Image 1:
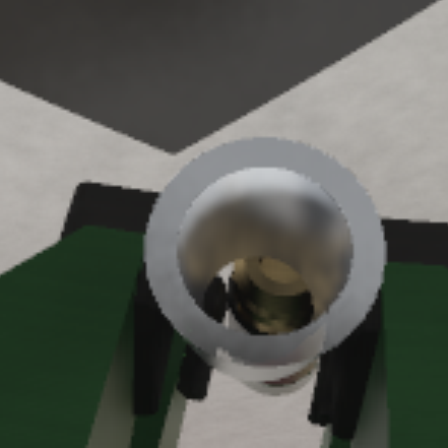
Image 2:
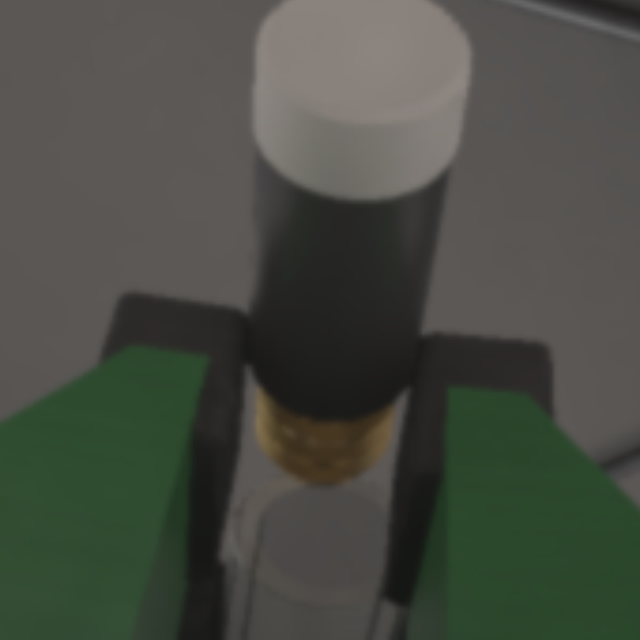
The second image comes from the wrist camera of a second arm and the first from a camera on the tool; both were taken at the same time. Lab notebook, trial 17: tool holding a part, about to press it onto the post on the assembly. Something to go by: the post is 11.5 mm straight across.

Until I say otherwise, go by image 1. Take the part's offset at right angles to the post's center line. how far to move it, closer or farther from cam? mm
farther, 7 mm

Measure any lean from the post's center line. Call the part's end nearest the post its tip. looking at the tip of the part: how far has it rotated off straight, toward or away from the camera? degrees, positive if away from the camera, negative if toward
+11°

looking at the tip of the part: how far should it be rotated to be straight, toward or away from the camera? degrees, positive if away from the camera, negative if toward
-11°

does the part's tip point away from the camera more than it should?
yes

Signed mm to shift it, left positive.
-3 mm

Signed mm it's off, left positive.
3 mm
